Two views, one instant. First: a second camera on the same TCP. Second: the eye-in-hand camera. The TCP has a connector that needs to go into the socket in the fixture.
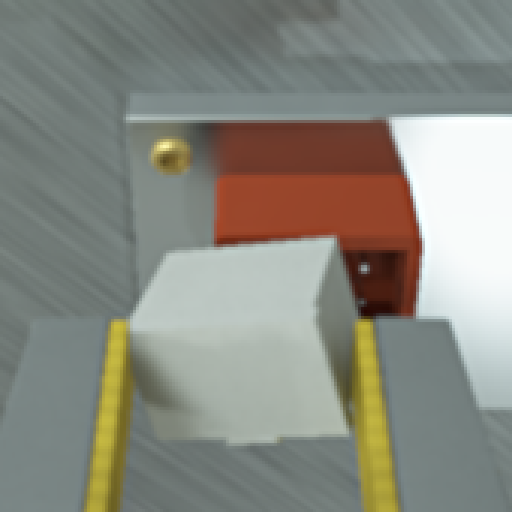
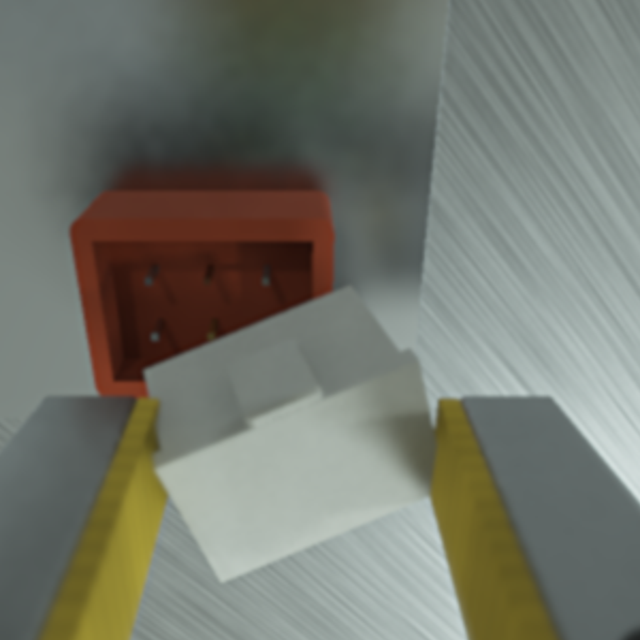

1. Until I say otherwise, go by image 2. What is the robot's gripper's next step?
Tilt the connector's rear end 16° to the left and 3° toward the viewer, pivoting on its leading end. Roll it 18° clockwise, as seen from its rear end. Shift the connector 7.4 mm to the left and 4.0 mm toward the viewer. Then push it straight in.
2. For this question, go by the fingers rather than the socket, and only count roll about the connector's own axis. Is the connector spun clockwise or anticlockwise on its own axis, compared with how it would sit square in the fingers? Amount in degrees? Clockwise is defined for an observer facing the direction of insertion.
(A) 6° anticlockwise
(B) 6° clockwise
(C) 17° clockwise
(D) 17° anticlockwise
D
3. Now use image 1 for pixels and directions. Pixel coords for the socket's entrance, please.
[316, 294]
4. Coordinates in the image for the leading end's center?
[266, 294]
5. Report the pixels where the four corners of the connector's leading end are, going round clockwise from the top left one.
[168, 251], [336, 235], [366, 338], [203, 347]
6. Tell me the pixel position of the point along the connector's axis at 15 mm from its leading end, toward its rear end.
[232, 380]
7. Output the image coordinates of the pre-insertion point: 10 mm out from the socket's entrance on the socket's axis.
[321, 355]
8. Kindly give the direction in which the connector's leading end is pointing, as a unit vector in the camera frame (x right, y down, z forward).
[0.26, -0.44, 0.86]
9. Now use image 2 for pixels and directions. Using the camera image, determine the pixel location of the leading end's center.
[270, 385]
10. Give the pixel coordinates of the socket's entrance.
[207, 315]
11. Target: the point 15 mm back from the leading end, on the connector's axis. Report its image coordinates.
[311, 477]
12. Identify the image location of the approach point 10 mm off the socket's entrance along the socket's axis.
[196, 354]
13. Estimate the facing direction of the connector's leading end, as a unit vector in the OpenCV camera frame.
[-0.26, -0.63, 0.73]
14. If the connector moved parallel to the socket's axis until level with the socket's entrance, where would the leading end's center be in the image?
[271, 363]
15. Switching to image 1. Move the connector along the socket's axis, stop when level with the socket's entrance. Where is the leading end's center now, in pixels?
[265, 262]
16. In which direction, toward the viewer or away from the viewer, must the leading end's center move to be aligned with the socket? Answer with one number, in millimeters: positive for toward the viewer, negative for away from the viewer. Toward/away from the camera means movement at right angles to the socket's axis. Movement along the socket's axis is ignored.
-5.8
